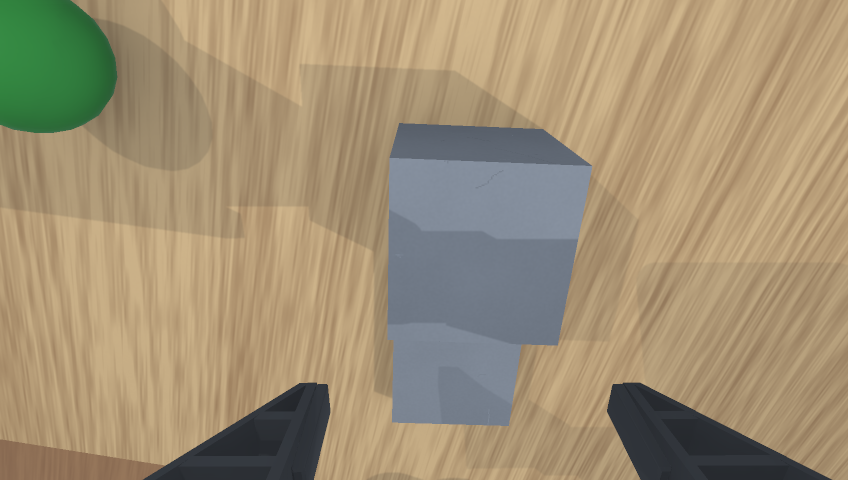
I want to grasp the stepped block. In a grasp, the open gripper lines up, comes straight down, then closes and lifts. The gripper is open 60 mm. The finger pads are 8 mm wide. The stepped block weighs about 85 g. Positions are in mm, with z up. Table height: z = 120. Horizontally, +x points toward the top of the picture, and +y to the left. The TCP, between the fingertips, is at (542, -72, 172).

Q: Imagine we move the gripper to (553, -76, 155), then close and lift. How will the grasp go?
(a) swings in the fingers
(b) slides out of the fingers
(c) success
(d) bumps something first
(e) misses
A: c

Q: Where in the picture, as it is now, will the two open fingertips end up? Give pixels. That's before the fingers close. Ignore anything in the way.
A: (355, 310) and (604, 309)

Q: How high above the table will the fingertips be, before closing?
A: 35 mm

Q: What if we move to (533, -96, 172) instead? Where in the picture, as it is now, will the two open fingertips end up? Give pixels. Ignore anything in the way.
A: (439, 428) and (708, 428)

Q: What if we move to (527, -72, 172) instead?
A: (335, 447) and (598, 447)

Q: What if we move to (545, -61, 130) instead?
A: (317, 287) and (519, 287)

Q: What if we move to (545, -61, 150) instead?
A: (302, 325) and (536, 325)

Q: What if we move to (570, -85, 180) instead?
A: (379, 304) and (723, 304)

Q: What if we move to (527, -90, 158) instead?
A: (414, 400) and (647, 399)

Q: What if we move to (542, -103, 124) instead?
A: (456, 285) and (648, 284)
